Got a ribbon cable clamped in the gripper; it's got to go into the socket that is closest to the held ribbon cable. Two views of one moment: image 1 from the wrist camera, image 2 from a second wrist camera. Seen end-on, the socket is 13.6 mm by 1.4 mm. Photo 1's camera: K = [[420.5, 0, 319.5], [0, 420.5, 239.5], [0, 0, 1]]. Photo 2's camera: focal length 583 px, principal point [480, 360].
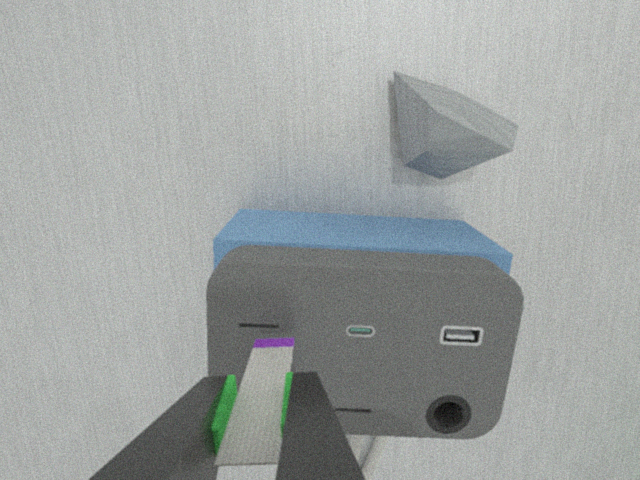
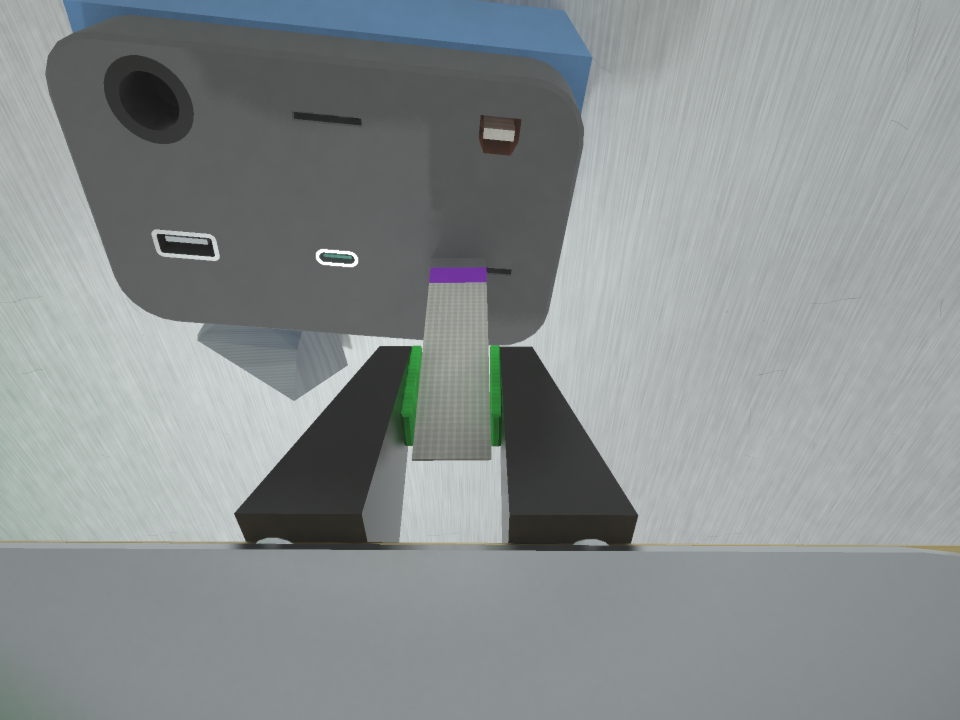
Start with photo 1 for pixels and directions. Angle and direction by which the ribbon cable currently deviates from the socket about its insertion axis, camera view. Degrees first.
6° counterclockwise

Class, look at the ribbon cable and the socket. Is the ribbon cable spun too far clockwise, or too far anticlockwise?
anticlockwise
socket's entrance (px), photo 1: [258, 326]

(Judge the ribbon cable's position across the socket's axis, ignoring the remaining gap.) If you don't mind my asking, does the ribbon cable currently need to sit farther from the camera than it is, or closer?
closer

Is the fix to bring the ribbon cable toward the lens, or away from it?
Toward the lens, 1 mm.
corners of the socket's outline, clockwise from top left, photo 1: [238, 323], [278, 325], [278, 329], [238, 327]
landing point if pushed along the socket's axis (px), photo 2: [458, 259]
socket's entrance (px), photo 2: [483, 270]
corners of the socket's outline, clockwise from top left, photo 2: [455, 265], [511, 270], [510, 275], [455, 270]
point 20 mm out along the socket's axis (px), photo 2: [483, 319]
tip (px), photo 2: [458, 259]

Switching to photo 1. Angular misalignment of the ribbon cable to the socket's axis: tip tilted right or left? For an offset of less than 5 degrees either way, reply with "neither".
neither
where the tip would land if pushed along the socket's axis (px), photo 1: [276, 333]
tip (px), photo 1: [276, 334]
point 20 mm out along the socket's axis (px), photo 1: [249, 357]
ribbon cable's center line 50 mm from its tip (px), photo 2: [453, 415]
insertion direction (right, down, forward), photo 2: [0.00, -0.64, 0.77]
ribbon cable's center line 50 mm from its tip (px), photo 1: [253, 432]

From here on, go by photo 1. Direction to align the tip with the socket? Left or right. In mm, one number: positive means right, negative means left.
-7

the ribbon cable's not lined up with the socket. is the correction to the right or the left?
to the left

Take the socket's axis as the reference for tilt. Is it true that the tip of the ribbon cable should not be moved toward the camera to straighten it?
No
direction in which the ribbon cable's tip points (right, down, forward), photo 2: [-0.01, -0.67, 0.74]

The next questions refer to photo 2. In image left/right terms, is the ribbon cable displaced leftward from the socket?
Yes
